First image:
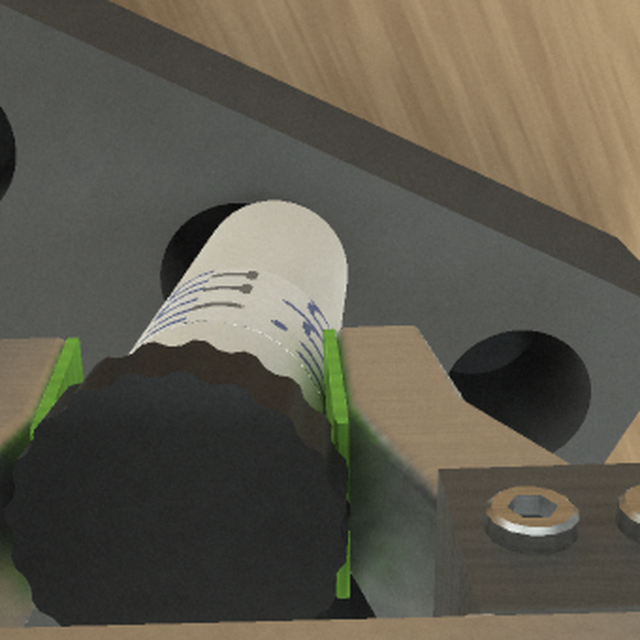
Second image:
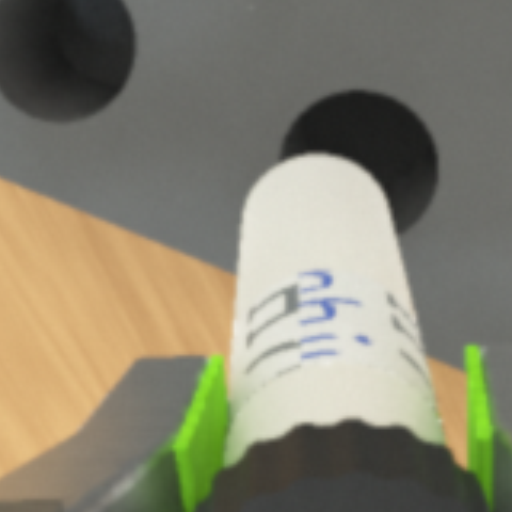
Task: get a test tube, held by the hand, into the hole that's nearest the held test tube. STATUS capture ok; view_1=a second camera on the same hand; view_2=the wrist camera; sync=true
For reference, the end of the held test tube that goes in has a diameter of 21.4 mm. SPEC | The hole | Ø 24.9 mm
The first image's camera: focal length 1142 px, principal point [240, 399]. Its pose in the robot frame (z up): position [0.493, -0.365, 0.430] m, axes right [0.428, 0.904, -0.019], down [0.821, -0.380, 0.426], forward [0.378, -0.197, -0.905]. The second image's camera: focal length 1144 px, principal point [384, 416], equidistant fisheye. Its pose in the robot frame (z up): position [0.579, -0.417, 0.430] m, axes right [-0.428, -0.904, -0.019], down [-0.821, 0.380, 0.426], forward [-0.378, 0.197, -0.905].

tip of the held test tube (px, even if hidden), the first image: [275, 271]
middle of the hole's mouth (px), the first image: [238, 279]
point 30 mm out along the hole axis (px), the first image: [233, 352]
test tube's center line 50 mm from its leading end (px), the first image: [233, 381]
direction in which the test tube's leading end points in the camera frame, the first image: [0.12, -0.34, 0.93]
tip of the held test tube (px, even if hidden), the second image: [316, 222]
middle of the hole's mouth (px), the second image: [358, 169]
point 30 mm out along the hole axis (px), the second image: [349, 220]
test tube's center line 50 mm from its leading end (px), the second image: [329, 388]
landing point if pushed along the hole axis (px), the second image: [321, 202]
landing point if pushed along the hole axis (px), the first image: [274, 247]
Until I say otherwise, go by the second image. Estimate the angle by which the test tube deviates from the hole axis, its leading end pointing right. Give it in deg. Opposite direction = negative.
-6
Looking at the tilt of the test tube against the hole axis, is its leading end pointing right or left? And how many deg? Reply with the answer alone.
left, 6°
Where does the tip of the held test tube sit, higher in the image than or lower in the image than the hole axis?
lower
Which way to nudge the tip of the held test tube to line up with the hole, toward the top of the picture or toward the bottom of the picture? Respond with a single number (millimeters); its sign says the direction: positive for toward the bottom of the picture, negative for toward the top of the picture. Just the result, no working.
-5.4
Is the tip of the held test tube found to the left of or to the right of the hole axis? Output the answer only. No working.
left
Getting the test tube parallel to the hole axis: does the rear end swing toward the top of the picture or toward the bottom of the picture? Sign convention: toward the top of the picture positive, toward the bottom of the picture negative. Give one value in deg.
5
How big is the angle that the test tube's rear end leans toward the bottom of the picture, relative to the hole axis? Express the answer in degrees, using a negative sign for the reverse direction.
5
